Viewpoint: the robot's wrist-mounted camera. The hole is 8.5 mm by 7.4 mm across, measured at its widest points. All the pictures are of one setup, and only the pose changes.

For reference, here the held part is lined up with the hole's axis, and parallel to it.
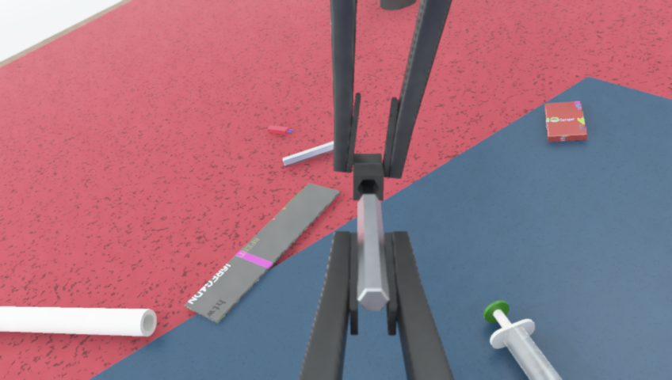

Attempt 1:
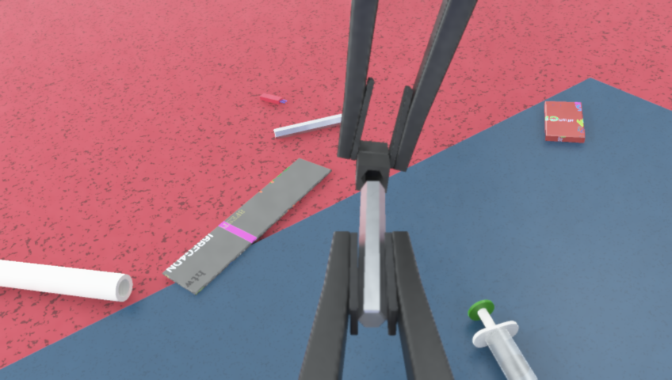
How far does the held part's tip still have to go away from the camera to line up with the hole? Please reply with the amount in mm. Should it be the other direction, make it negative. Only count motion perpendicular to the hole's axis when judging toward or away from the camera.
0.0
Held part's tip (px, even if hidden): [372, 188]
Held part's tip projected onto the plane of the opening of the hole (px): [372, 179]

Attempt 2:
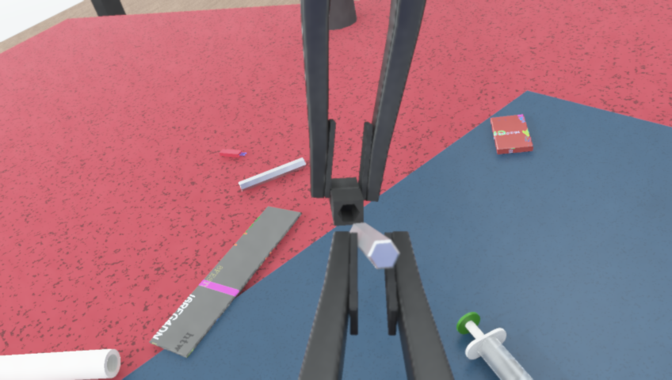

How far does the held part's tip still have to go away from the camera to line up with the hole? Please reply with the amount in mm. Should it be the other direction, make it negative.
-2.7
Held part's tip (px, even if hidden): [360, 232]
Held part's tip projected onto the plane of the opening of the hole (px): [355, 217]

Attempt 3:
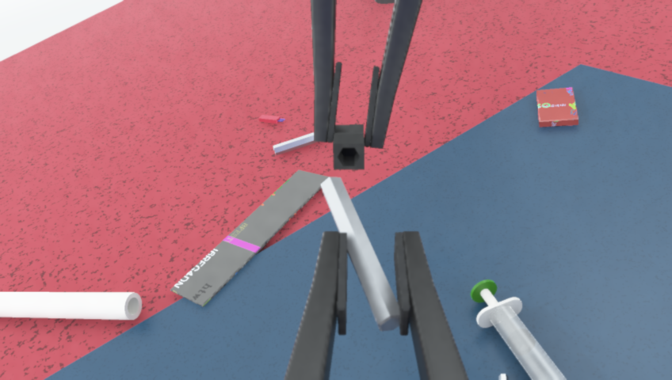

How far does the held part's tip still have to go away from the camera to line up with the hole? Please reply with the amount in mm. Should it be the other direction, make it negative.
-3.5
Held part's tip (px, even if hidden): [331, 183]
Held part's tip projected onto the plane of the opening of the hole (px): [333, 164]

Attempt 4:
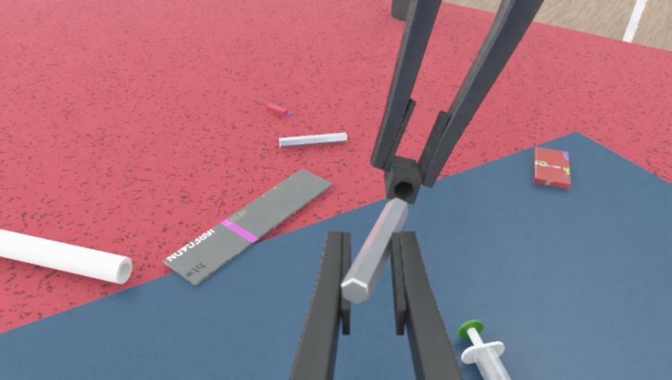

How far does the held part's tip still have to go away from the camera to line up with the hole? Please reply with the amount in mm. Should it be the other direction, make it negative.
3.9
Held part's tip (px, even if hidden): [397, 207]
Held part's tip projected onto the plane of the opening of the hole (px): [394, 182]

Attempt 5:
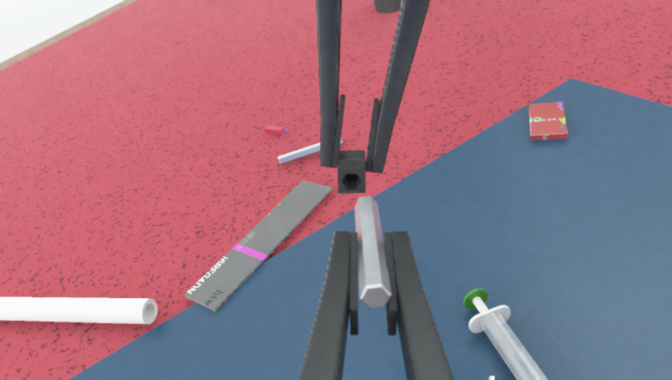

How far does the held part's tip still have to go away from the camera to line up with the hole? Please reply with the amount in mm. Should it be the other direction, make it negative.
4.3
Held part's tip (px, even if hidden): [366, 205]
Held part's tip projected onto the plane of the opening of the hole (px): [364, 172]
